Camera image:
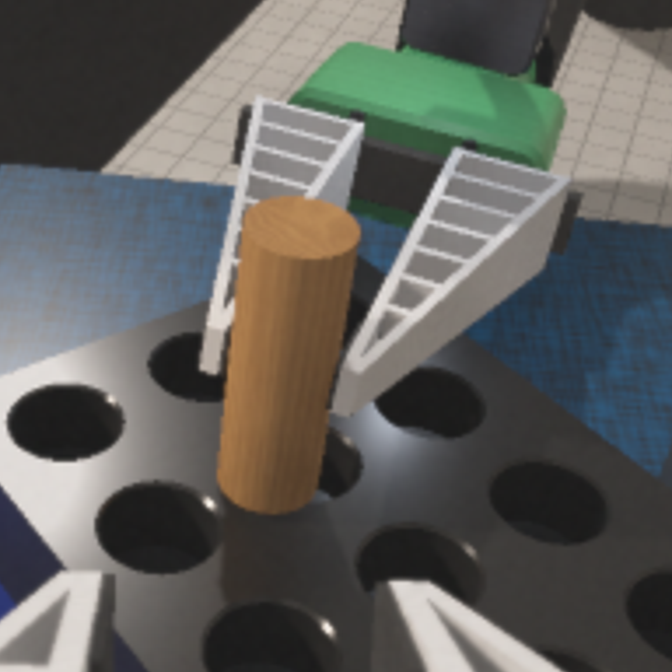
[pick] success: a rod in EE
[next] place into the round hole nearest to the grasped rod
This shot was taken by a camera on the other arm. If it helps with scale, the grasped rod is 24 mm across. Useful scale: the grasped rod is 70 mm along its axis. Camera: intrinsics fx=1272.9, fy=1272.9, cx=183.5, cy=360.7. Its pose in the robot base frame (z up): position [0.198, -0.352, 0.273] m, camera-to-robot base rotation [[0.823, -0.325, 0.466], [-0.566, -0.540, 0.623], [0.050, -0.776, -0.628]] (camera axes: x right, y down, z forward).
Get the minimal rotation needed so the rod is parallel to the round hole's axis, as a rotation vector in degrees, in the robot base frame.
[1, -1, 0]
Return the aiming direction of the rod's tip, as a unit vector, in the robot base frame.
[-0.02, -0.01, -1.00]
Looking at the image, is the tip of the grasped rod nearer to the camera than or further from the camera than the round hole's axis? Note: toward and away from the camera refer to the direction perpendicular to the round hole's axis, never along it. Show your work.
Tip at (267, 478), round hole at (302, 459)
Gap along the axis ≈ 1.9 mm
Pushed straight in, it lands at (266, 483)
Its miss has a component of 29.3 px nearer to the camera
Scale that way ≈ 2.85 px/mm
Offset = 29.3 / 2.85 = 10.3 mm
Answer: nearer
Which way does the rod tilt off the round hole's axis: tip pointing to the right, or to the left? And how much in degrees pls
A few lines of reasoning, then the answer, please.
Tip at (267, 478)
50 mm back along its center line: (290, 307)
If it were straight, that would be at (288, 309)
The difference has a component of 1.4 px to the right
At about 4.69 px/mm, that's 1.4 / 4.69 = 0.3 mm
Its top leans asin(0.3 / 50) = 0° that way
Answer: 0 degrees
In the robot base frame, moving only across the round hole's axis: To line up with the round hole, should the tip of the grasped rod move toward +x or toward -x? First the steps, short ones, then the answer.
Move to the right ≈ 7.8 mm, along [0.73, -0.69, 0.00]
Move further from the camera ≈ 10.3 mm, along [0.69, 0.73, 0.00]
x: 7.8 × 0.73 + 10.3 × 0.69 = 12.8 mm
Answer: +x
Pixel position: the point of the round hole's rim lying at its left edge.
(246, 451)
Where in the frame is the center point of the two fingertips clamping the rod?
(277, 371)
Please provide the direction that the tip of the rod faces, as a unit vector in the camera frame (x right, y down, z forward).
[-0.06, 0.79, 0.61]
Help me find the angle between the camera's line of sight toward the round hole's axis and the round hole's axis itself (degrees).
47
